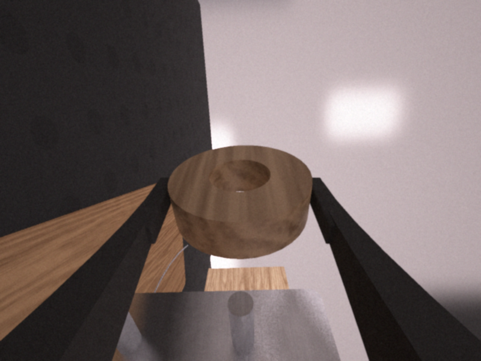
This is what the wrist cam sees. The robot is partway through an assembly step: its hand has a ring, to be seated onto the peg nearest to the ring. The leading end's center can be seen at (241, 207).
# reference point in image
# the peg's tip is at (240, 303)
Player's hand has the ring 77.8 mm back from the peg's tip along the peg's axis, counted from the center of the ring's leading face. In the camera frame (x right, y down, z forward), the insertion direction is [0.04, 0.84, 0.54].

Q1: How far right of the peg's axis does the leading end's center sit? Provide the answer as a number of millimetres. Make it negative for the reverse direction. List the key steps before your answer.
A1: Leading end at (241, 207), peg at (240, 303)
Gap along the axis ≈ 77.8 mm
Pushed straight on, it lands at (246, 303)
Its miss has a component of 5.9 px right
Scale that way ≈ 1.57 px/mm
Offset = 5.9 / 1.57 = 3.8 mm
Answer: 3.8
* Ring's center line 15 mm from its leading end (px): (239, 179)
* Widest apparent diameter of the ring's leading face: 131 px
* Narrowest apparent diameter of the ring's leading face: 85 px
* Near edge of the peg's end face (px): (241, 316)
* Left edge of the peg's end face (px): (227, 304)
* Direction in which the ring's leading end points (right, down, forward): [0.05, 0.84, 0.53]
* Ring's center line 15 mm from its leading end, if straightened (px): (240, 179)
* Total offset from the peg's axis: 3.7 mm
